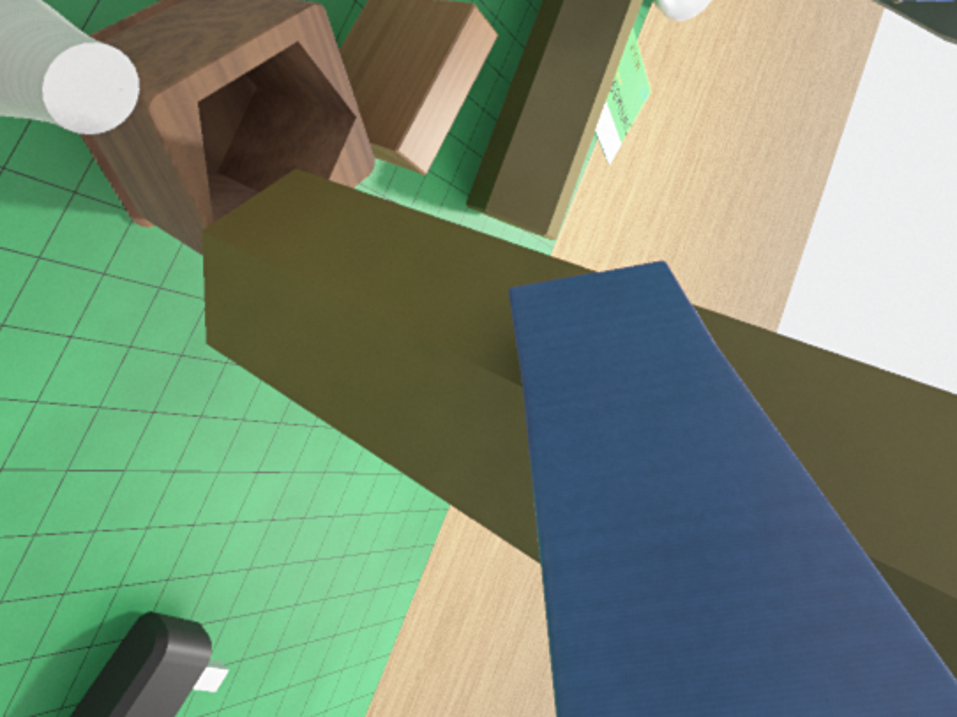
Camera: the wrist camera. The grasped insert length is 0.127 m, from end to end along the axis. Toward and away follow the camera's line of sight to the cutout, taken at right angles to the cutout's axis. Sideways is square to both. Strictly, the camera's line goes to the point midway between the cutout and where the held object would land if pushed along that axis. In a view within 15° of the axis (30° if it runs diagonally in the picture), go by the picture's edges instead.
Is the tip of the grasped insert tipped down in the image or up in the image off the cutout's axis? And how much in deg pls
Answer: Down, 2°

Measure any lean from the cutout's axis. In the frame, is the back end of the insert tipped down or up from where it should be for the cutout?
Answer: up

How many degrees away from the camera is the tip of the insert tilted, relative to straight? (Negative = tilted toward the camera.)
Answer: -3°

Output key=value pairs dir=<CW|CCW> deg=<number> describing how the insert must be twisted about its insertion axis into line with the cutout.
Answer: dir=CCW deg=6

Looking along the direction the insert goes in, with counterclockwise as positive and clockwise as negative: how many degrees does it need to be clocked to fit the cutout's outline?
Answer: 6°
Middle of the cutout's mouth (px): (280, 140)
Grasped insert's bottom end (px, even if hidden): (269, 260)
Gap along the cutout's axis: 2.5 mm
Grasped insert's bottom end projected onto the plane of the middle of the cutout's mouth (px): (262, 256)
